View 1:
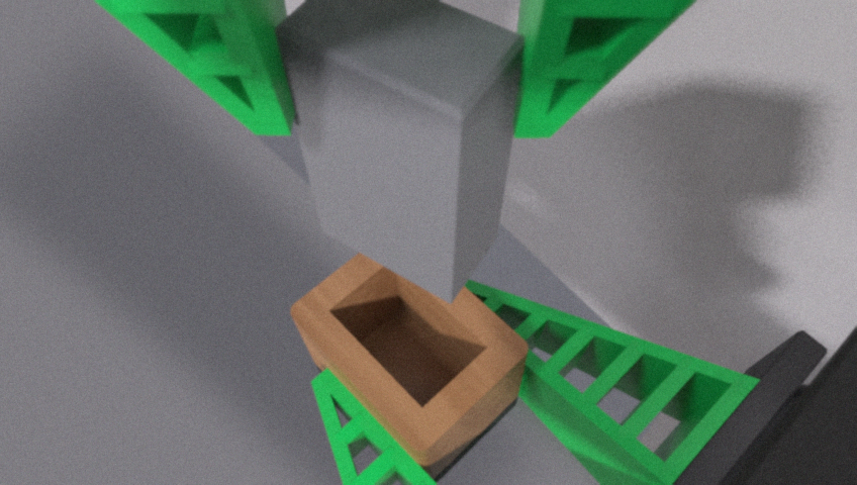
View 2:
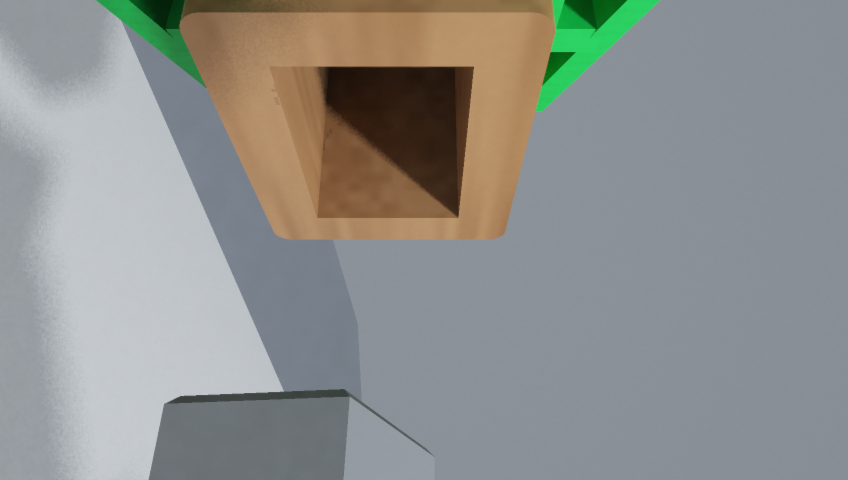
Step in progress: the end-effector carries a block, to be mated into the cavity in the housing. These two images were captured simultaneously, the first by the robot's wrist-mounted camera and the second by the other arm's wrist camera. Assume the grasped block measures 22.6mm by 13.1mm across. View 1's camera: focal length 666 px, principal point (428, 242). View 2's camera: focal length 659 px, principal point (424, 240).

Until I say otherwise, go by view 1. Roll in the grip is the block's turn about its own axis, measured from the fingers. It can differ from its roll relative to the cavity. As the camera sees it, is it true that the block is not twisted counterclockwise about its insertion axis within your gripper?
Yes
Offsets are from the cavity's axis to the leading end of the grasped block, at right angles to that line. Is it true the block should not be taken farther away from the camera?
Yes
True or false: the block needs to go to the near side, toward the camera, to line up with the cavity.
True
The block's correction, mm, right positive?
-2.6 mm
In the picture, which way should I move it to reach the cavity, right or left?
left
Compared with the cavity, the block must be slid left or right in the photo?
Left
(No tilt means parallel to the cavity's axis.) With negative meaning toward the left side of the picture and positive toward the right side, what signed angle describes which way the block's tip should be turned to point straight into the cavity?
+2°
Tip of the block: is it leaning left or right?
Left.
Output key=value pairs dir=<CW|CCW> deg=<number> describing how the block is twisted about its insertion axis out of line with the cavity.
dir=CCW deg=14
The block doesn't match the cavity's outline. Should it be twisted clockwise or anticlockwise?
clockwise
